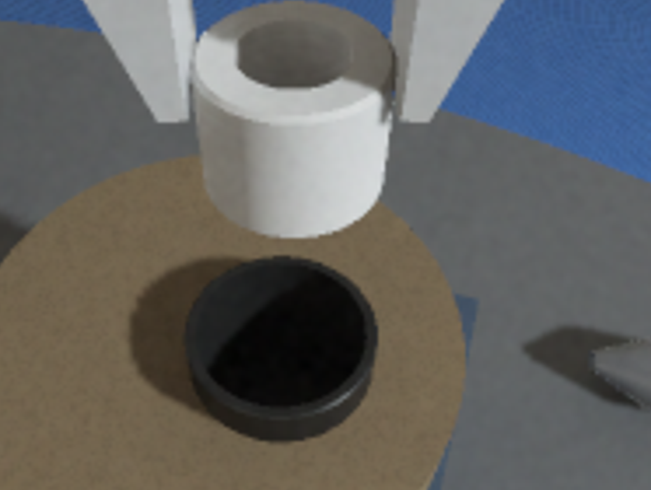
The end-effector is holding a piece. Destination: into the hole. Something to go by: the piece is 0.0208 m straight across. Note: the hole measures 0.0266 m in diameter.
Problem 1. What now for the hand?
It's lined up and straight, so push it straight in.
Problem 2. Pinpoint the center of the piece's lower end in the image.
[293, 170]
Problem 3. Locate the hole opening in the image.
[280, 331]
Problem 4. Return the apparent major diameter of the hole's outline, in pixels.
171 px
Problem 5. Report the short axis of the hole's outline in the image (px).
143 px
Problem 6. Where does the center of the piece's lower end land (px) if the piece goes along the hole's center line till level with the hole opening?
[292, 334]
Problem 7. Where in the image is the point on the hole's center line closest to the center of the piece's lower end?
[277, 166]
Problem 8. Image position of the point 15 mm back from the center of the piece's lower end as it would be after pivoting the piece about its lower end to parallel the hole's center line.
[293, 71]
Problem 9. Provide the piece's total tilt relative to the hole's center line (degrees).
0°
